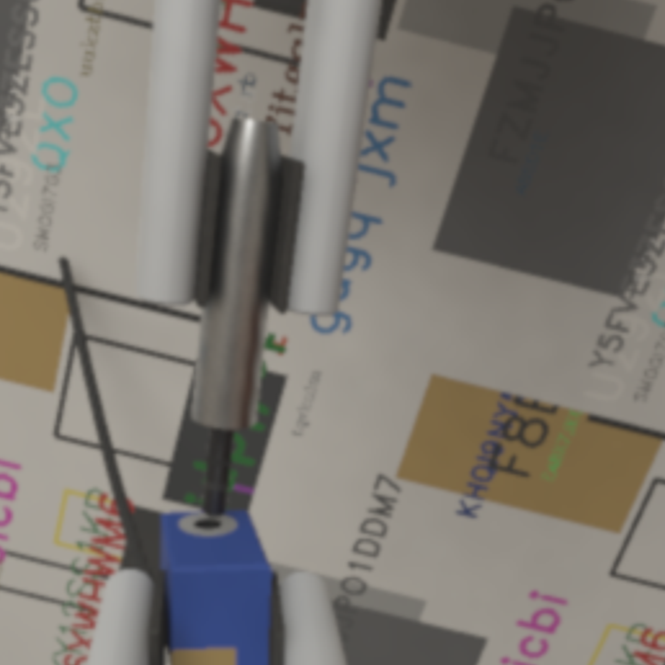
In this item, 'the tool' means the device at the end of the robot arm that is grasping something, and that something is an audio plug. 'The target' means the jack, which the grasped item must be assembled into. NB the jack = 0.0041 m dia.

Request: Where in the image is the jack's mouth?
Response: (207, 524)
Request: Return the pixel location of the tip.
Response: (213, 513)
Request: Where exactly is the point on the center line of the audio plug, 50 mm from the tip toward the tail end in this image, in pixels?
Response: (252, 142)
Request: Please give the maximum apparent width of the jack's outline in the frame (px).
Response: 29 px
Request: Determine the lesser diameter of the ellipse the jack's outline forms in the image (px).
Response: 11 px
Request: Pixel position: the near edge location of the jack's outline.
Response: (207, 529)
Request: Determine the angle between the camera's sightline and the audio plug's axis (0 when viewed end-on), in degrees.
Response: 68°
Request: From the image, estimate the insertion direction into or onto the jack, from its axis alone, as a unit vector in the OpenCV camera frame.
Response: [0.00, 0.94, 0.35]
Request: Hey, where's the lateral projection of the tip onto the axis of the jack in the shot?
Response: (208, 511)
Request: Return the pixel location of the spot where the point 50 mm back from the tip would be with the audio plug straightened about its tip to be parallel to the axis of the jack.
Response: (218, 141)
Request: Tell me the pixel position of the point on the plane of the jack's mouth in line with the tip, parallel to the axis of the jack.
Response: (213, 526)
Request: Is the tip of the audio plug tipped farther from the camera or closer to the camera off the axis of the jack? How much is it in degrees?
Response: 0°
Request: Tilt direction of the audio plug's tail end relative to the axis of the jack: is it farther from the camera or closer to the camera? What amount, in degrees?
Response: 0°
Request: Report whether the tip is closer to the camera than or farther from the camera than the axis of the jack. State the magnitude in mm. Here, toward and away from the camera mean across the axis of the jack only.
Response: closer, 0.8 mm
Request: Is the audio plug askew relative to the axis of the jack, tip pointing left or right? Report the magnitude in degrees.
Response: left, 5°
